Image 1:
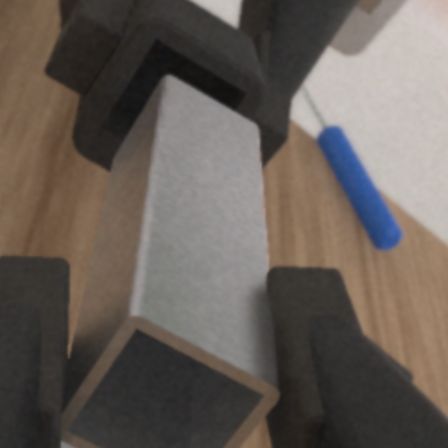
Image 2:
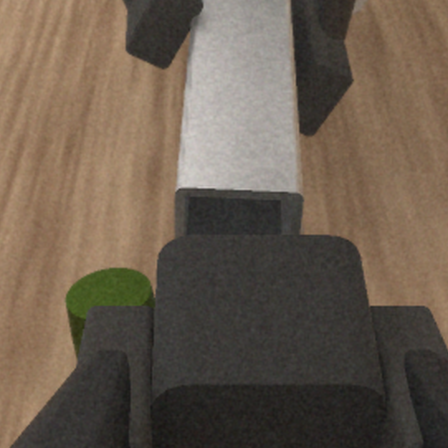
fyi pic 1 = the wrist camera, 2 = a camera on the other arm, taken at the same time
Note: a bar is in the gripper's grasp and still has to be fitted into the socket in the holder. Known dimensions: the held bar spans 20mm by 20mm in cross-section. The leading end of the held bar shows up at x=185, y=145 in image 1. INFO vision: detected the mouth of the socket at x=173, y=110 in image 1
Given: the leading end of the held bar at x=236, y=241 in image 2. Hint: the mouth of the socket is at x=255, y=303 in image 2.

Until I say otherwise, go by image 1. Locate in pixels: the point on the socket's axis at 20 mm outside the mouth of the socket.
x=174, y=148
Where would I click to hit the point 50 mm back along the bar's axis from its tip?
x=174, y=277
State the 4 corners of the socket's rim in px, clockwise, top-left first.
x=156, y=38, x=247, y=93, x=189, y=177, x=101, y=127
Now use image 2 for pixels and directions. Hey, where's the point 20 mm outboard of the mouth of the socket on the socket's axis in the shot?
x=250, y=220
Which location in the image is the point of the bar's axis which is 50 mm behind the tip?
x=238, y=85
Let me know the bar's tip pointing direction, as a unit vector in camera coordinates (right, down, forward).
[-0.04, 0.69, -0.72]
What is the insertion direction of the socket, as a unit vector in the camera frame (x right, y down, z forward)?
[0.00, 0.71, -0.70]
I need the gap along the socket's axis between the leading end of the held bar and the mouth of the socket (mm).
15 mm
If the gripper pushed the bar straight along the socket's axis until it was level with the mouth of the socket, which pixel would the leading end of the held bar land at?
x=239, y=304
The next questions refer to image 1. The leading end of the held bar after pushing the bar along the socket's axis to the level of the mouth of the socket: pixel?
x=183, y=117
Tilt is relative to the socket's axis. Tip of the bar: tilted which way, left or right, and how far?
3° to the right
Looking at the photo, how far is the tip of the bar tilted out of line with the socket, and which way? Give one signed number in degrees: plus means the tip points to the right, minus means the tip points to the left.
3°
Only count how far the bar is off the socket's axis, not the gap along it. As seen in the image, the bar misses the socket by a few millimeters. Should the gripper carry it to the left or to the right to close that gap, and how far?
To the left, 2 mm
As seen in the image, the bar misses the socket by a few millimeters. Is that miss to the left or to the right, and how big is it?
To the right, 2 mm
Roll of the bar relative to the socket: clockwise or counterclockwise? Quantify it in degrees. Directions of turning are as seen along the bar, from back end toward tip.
Counterclockwise, 2°
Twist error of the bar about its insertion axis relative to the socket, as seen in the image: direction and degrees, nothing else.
counterclockwise 2°
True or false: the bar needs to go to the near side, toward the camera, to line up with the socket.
True
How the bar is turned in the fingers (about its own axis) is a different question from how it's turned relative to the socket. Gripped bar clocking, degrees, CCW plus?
-27°
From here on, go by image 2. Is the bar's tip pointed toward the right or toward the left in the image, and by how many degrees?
Toward the left, 2°
